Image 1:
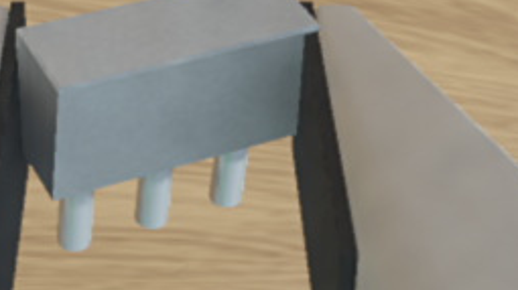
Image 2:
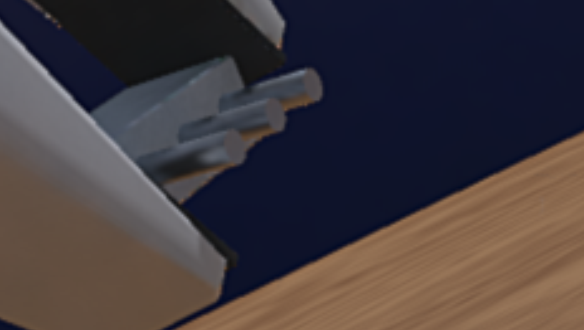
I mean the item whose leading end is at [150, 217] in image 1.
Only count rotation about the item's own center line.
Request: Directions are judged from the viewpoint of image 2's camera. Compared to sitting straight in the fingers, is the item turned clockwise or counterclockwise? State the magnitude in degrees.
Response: Clockwise, 26.3°

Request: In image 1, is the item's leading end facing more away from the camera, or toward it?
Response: Away
